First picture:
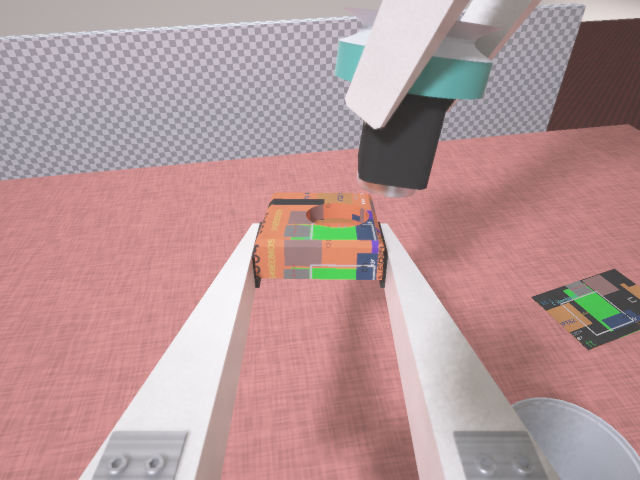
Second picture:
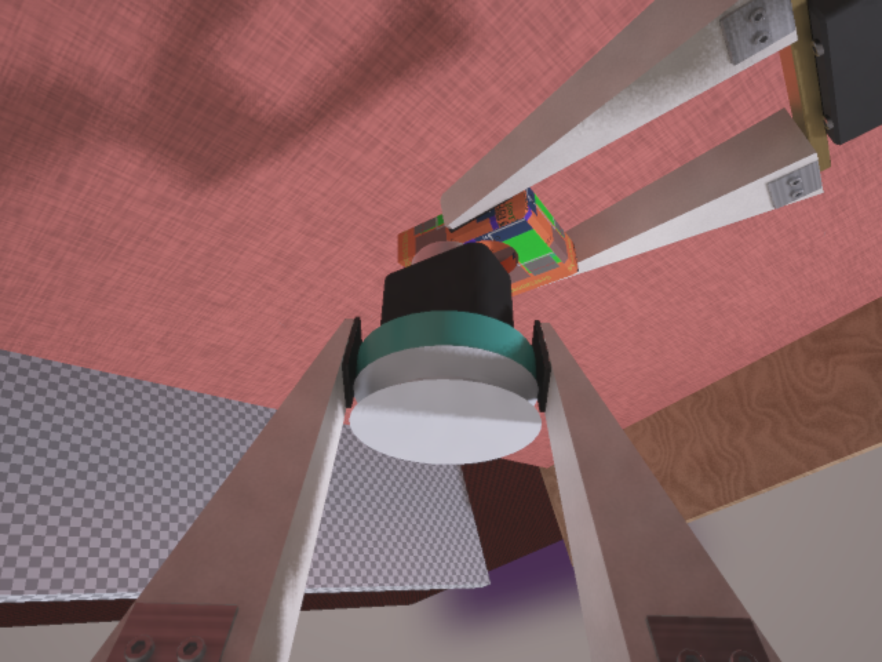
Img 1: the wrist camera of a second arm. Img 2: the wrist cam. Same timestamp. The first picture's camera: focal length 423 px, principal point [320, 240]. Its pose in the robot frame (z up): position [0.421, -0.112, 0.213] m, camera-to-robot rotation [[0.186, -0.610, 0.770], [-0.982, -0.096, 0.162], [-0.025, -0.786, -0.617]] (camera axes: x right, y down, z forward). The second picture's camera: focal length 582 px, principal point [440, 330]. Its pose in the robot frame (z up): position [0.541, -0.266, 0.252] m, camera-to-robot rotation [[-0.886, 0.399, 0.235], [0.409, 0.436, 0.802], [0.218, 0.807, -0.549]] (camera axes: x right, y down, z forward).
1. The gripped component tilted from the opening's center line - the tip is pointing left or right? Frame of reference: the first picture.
left
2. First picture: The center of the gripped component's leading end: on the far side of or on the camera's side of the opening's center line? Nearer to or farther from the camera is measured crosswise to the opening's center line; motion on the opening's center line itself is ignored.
far side
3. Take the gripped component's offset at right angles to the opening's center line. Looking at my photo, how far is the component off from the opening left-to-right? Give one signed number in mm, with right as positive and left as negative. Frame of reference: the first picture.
+20.1 mm
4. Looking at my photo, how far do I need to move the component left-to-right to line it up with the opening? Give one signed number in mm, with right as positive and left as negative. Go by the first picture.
-20.1 mm
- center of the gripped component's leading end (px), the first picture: [386, 186]
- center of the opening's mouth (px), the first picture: [337, 214]
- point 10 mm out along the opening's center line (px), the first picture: [337, 192]
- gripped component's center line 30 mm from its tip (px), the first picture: [401, 114]
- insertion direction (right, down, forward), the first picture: [0.00, 0.90, 0.44]
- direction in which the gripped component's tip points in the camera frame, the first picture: [-0.12, 0.88, 0.46]
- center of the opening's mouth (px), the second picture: [484, 261]
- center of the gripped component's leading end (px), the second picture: [447, 265]
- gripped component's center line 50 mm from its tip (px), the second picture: [445, 387]
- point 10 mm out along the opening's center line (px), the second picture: [485, 283]
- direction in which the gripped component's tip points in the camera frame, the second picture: [0.02, -0.82, 0.57]
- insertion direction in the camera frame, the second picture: [-0.03, -0.88, 0.48]
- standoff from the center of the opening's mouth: 11.4 mm
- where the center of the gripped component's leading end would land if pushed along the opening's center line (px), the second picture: [446, 239]
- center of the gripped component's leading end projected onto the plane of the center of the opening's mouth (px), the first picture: [384, 211]
